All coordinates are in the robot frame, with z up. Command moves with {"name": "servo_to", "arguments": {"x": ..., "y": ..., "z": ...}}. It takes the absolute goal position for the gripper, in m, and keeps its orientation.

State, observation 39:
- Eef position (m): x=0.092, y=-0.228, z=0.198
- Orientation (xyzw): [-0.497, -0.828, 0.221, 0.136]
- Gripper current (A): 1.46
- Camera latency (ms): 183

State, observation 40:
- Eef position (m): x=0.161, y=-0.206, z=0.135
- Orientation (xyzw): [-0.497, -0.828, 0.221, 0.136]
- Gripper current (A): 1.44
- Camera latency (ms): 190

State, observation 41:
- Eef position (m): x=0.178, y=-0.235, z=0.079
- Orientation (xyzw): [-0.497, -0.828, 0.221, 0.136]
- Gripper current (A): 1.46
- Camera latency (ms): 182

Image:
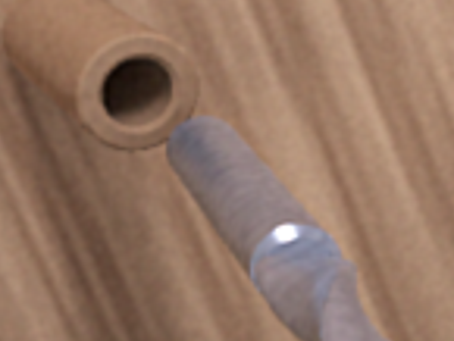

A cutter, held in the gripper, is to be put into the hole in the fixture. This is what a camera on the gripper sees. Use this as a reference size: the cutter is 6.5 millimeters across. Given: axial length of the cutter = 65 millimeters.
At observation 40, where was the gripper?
x=0.161, y=-0.206, z=0.135
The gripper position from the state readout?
x=0.178, y=-0.235, z=0.079
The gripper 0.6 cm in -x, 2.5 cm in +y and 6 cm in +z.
{"name": "servo_to", "arguments": {"x": 0.172, "y": -0.210, "z": 0.139}}
